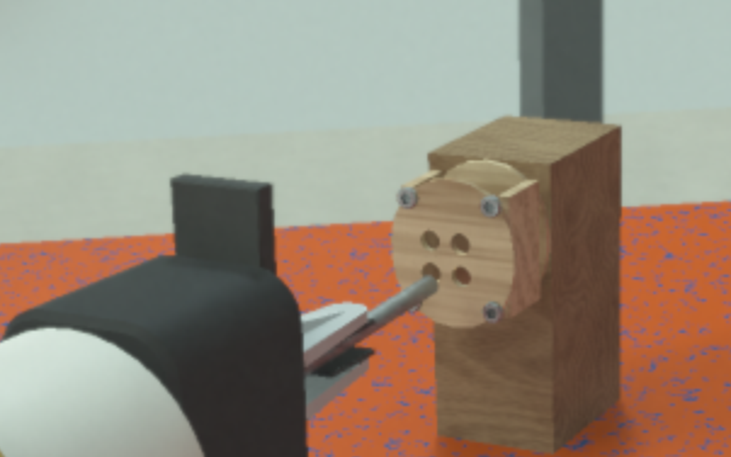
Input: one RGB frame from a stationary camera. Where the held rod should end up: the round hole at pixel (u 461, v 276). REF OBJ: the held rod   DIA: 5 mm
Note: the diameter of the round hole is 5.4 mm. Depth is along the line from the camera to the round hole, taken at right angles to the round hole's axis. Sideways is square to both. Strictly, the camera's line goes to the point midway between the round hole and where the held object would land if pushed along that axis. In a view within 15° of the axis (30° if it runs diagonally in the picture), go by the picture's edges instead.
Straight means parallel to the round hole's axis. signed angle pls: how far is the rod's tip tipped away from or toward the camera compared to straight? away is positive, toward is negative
-4°
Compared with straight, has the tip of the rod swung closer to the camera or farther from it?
closer
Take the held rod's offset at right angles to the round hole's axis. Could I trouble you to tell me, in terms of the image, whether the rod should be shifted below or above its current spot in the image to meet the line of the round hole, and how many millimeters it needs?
Below, 2.3 mm
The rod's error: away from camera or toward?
Away from the camera.
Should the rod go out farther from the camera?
No
